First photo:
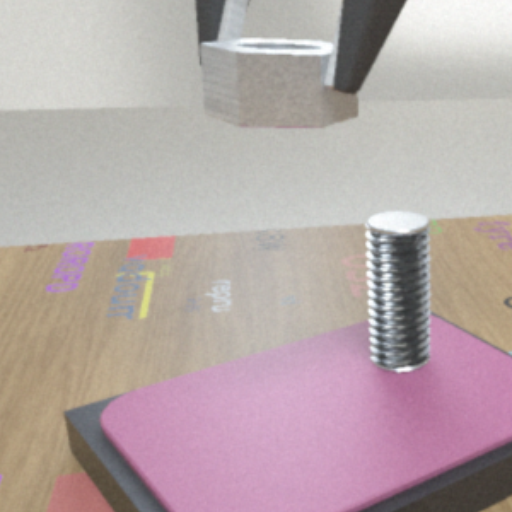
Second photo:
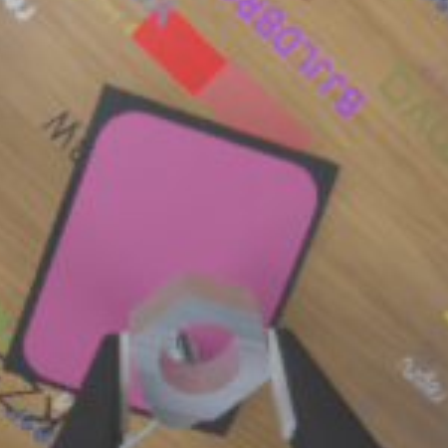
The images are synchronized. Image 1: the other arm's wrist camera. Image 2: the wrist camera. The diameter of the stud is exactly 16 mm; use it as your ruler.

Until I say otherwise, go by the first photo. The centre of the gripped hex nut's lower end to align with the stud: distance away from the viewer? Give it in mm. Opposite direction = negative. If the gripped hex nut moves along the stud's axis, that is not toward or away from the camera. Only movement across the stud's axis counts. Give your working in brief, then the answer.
The first photo: leading end at [282, 116], stud at [398, 220]
The second photo: leading end at [195, 331], stud at [178, 407]
Let g be the gap along the axis, d the offset away from the first photo's camera, and s the offset to the right in the first photo
s ≈ -24.2 mm
In the first photo it looks 21.0 mm out along the axis: 0.95 g + 0.31 d + 0.02 s = 21.0
In the second photo it looks -16.0 mm out along the axis: 0.5 g + 0.74 d + 0.46 s = -16.0
Solving: g = 31.8 mm, d = -28.0 mm
=> 28.0

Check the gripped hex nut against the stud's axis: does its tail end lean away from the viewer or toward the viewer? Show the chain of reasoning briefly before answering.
Leading end at [282, 116]
10 mm back along its center line: [281, 65]
If it were straight, that would be at [279, 65]
The difference has a component of 0.3 px away from the viewer
At about 0.81 px/mm, that's 0.3 / 0.81 = 0.4 mm
Its tail end leans asin(0.4 / 10) = 2° that way, so its leading end points toward the viewer
=> away
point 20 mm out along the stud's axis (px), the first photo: [397, 141]
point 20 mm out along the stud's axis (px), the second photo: [183, 445]
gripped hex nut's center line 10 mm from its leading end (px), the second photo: [199, 352]
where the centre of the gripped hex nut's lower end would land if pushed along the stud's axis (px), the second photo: [184, 283]
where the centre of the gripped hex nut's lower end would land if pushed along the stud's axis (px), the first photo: [292, 265]

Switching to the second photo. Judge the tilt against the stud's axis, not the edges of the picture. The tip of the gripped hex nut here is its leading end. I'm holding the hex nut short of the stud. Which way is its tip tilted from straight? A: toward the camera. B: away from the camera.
A

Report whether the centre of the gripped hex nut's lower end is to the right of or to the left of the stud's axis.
right
